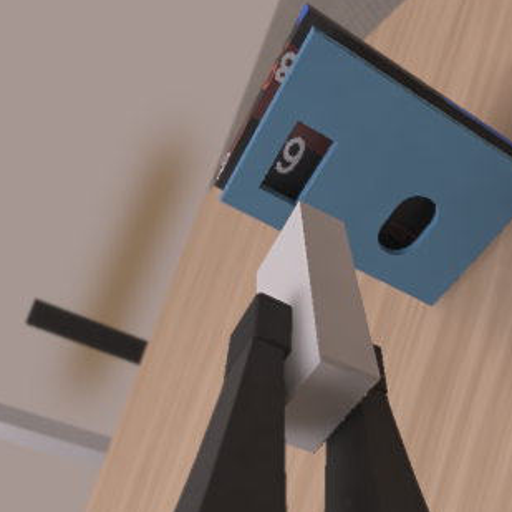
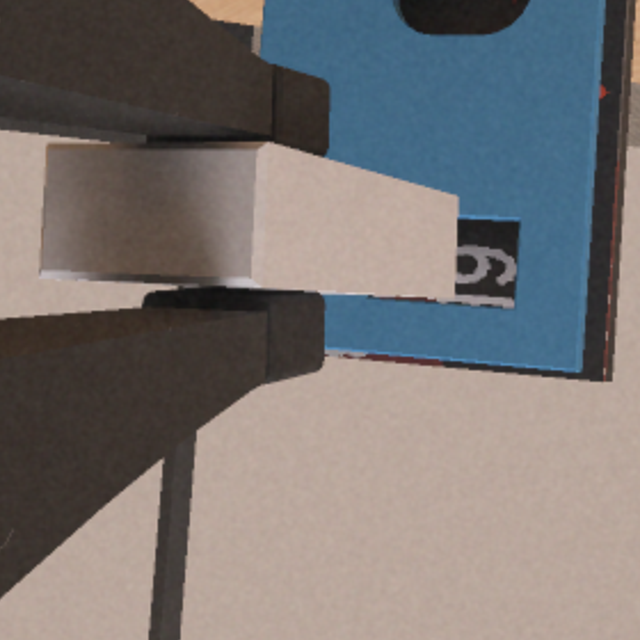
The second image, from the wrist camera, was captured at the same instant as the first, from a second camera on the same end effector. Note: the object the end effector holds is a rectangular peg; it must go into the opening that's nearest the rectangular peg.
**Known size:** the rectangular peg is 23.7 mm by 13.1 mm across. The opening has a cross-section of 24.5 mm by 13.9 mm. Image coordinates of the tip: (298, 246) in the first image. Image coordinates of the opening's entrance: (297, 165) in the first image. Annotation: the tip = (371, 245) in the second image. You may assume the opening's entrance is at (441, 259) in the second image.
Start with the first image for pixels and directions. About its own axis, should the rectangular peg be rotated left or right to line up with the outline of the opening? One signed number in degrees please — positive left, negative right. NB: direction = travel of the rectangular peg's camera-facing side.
-2
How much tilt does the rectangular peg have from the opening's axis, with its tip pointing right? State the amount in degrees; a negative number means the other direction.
0
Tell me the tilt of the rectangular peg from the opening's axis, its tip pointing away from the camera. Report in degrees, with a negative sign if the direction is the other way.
1
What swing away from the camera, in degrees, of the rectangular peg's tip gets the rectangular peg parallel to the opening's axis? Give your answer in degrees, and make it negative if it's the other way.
-1
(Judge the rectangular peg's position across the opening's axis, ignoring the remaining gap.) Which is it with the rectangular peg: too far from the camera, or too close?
Too far from the camera, 2.7 mm.
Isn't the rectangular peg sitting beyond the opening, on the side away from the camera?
Yes
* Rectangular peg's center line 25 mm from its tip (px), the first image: (304, 301)
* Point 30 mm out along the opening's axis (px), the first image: (303, 211)
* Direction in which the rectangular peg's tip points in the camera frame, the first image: [-0.04, -0.66, 0.75]
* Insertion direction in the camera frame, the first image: [-0.05, -0.67, 0.74]
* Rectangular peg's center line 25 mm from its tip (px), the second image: (296, 234)
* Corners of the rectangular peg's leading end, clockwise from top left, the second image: (296, 200), (454, 202), (450, 292), (293, 286)
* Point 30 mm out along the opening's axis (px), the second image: (379, 247)
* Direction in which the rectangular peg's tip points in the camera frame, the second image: [0.40, 0.08, 0.92]
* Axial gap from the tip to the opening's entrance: 0.0437 m
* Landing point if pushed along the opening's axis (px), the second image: (463, 262)
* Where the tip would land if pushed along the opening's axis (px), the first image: (290, 175)
